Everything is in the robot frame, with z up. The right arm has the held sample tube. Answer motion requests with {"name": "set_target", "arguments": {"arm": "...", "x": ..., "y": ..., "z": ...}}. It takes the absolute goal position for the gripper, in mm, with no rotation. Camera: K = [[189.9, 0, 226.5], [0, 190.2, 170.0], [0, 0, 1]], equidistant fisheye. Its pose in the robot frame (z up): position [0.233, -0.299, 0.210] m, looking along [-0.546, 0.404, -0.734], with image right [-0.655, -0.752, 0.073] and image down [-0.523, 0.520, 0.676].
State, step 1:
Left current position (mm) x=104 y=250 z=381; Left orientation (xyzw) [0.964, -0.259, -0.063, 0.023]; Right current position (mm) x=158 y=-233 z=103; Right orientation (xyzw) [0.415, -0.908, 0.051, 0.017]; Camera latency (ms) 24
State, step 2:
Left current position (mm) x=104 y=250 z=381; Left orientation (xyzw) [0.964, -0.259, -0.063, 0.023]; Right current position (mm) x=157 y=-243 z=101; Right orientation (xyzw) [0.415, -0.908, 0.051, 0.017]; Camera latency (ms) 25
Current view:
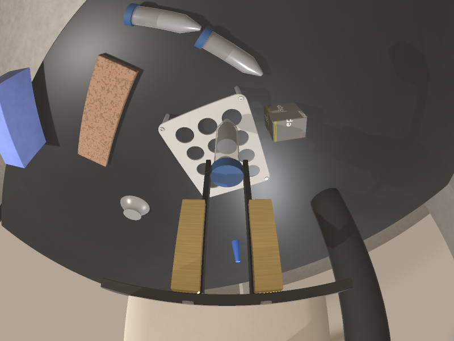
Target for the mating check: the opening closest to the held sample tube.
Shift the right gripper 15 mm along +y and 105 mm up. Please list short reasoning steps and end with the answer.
Now at x=157 y=-243 z=101
Move by x=0 y=15 z=105
x: 157 + 0 = 157
y: -243 + 15 = -228
z: 101 + 105 = 206
So: {"name": "set_target", "arguments": {"arm": "right", "x": 157, "y": -228, "z": 206}}

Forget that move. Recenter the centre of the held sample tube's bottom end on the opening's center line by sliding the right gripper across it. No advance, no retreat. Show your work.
Now at x=157 y=-243 z=101
Move by x=-3 y=-4 z=0
x: 157 - 3 = 154
y: -243 - 4 = -247
z: 101 + 0 = 101
So: {"name": "set_target", "arguments": {"arm": "right", "x": 154, "y": -247, "z": 101}}

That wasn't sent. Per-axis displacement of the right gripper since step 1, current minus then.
x=-1 y=-10 z=-2
